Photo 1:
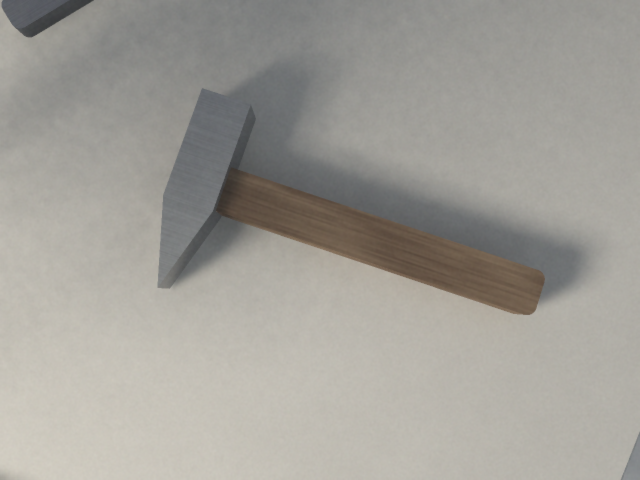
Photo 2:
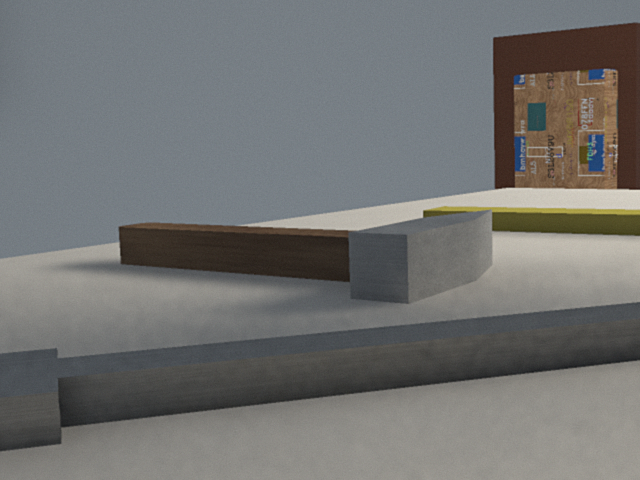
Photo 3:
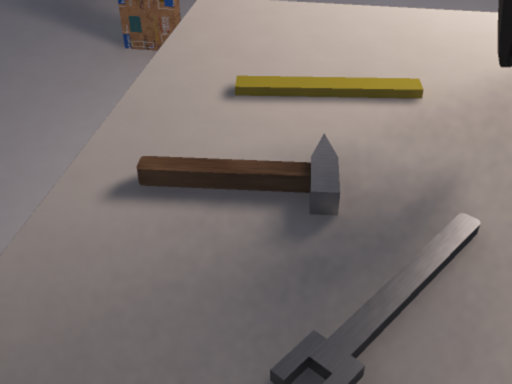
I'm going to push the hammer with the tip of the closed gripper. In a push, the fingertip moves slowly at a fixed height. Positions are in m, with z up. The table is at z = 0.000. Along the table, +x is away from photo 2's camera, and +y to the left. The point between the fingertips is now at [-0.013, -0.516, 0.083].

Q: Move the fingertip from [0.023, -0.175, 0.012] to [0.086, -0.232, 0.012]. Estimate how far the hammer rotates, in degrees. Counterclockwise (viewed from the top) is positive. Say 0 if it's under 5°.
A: -41
